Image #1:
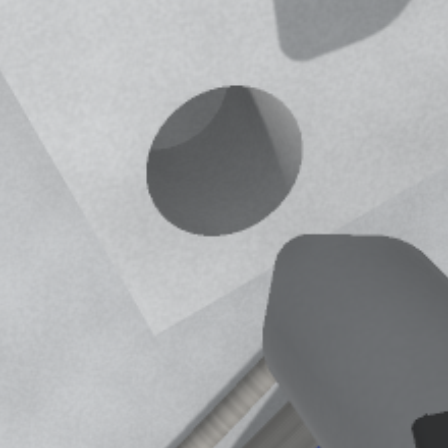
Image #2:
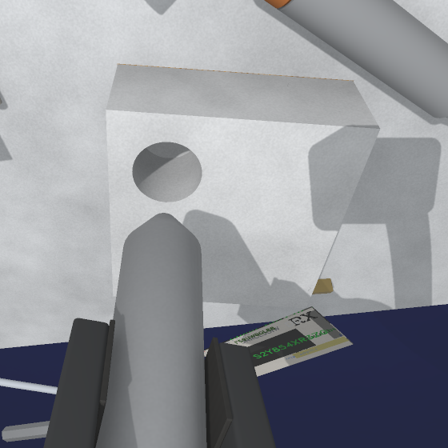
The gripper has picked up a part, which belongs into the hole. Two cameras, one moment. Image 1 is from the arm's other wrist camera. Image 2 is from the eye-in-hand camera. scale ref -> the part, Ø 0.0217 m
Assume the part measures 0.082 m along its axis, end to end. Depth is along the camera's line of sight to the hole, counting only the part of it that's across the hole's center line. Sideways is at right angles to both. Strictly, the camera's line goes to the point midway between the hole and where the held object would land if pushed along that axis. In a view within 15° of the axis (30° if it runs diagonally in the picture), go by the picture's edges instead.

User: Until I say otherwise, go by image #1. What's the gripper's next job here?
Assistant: It's lined up and straight, so push it straight in.
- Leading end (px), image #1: [304, 261]
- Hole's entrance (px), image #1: [225, 162]
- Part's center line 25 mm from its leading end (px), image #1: [408, 388]
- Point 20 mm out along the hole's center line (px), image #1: [283, 231]
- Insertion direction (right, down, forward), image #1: [-0.21, -0.31, 0.93]
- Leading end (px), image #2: [163, 223]
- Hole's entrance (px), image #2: [167, 173]
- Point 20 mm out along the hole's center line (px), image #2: [164, 210]
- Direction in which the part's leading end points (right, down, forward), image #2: [0.03, -0.72, 0.69]
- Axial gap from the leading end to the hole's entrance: 26.9 mm
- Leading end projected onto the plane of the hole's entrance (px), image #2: [166, 172]
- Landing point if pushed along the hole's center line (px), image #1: [223, 164]
